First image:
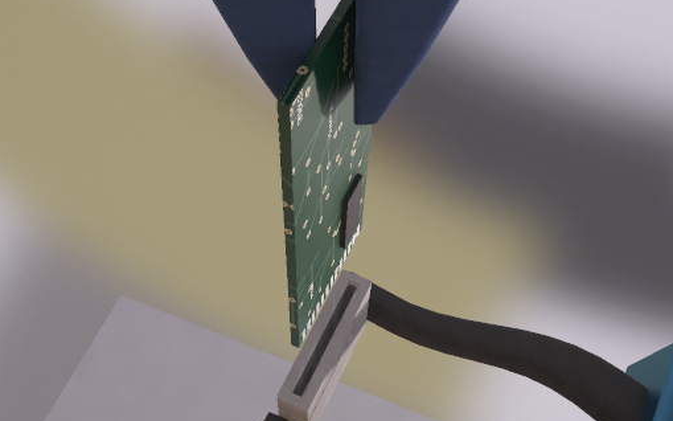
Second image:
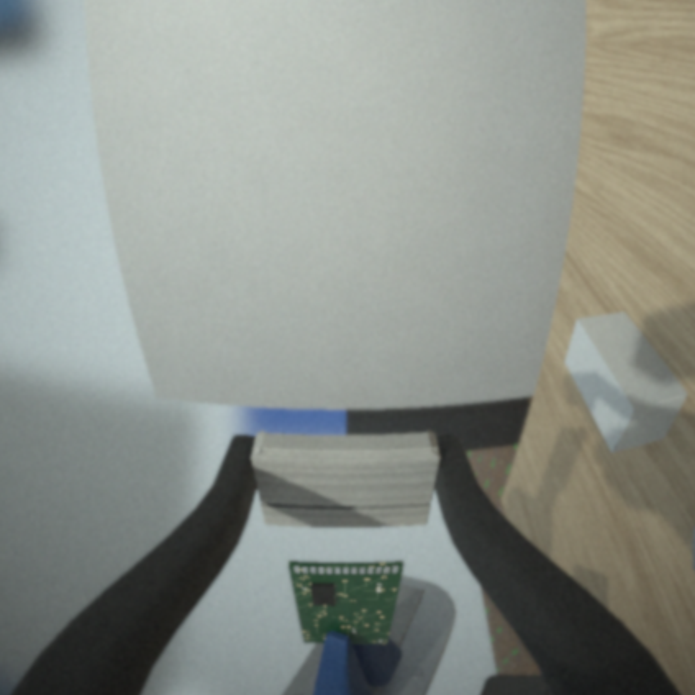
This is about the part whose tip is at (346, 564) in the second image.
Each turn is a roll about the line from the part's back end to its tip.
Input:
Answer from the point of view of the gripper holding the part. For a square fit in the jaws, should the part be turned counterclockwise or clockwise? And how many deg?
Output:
25 degrees counterclockwise
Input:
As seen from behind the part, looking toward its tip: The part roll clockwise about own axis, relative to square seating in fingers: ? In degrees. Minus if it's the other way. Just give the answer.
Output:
25
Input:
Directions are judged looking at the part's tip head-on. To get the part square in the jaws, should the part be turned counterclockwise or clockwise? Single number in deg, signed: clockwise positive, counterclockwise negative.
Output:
25
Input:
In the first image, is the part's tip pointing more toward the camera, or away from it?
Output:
away
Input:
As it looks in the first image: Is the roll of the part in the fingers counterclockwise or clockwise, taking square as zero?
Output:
clockwise
